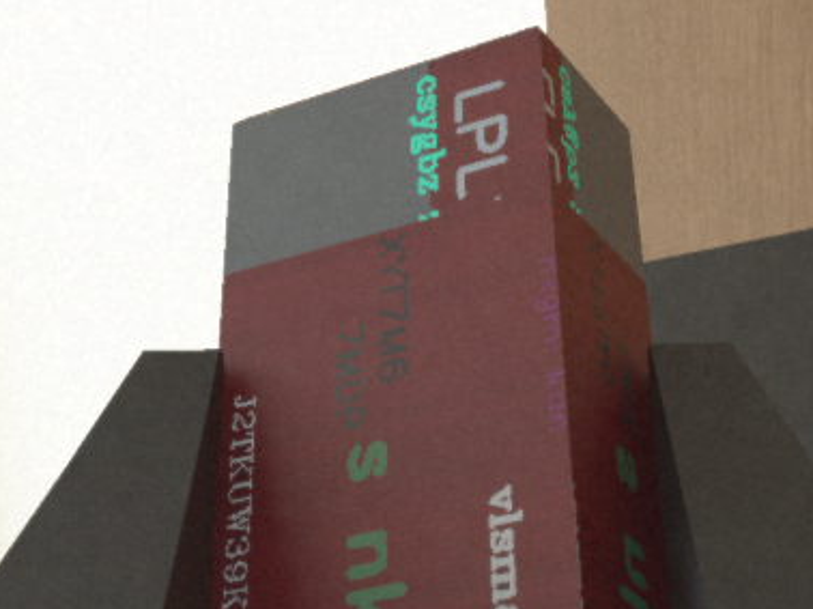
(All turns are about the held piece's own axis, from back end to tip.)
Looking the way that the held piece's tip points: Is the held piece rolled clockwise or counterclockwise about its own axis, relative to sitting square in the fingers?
Counterclockwise
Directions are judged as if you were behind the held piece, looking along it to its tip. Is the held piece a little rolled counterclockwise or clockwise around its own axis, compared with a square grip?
Counterclockwise
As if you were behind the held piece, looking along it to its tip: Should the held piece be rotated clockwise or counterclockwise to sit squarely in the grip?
Clockwise
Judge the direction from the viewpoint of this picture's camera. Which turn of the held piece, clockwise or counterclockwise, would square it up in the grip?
Clockwise
